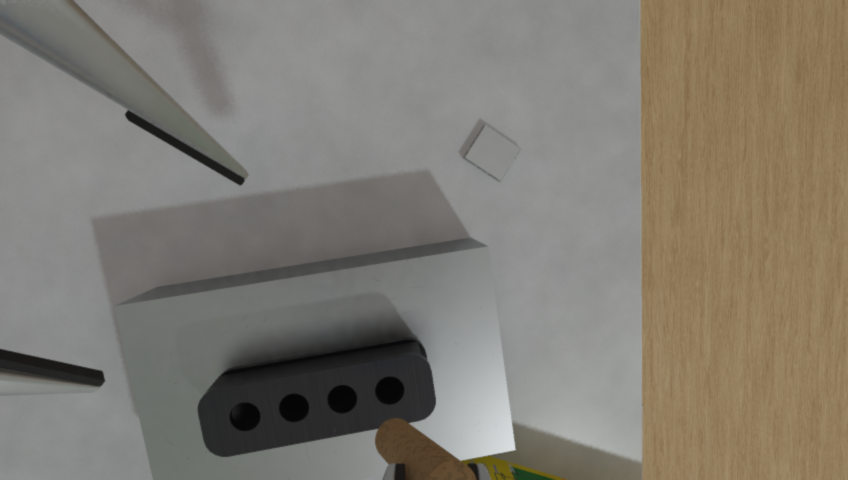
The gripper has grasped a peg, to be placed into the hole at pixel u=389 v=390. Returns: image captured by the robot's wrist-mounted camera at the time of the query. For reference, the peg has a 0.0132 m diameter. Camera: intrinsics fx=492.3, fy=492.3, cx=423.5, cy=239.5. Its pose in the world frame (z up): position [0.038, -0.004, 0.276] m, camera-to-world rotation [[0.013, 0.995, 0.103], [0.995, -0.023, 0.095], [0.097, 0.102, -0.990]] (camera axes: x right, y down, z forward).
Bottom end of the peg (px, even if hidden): (393, 438)
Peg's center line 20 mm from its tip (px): (411, 454)
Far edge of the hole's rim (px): (390, 404)
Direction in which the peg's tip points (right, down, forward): [-0.32, 0.14, 0.94]
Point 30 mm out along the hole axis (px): (391, 420)
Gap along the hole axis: 66 mm
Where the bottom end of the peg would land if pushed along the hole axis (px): (388, 366)
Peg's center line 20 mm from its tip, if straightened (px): (396, 473)
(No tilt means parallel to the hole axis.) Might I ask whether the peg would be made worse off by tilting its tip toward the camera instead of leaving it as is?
No
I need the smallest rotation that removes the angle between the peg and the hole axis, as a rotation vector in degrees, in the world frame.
[13, 14, 0]
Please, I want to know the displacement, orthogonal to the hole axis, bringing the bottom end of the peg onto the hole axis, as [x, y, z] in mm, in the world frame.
[11.5, 0.3, 0.0]
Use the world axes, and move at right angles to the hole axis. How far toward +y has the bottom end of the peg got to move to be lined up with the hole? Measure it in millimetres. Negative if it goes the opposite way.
0
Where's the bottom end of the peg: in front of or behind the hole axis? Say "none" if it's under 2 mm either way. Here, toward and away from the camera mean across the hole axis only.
In front
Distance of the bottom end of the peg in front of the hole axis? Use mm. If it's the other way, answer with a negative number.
12
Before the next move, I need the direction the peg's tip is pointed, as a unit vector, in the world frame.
[0.23, -0.23, -0.94]
